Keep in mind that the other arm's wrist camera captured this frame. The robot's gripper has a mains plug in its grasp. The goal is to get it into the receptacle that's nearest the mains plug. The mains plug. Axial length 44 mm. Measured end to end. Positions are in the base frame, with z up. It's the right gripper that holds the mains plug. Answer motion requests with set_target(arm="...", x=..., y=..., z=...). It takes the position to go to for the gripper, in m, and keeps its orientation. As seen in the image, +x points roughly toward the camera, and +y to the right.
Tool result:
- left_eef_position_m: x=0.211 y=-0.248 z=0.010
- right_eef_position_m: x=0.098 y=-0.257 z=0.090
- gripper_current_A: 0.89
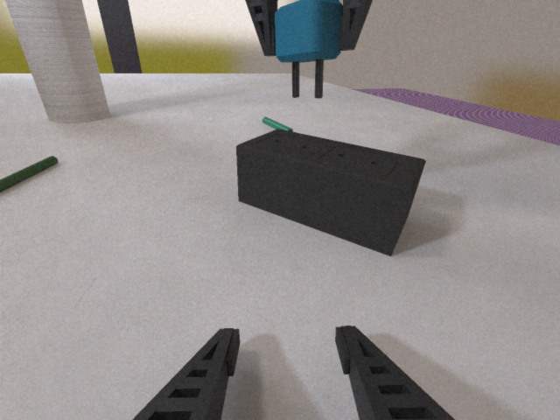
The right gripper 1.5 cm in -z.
set_target(arm="right", x=0.098, y=-0.257, z=0.075)
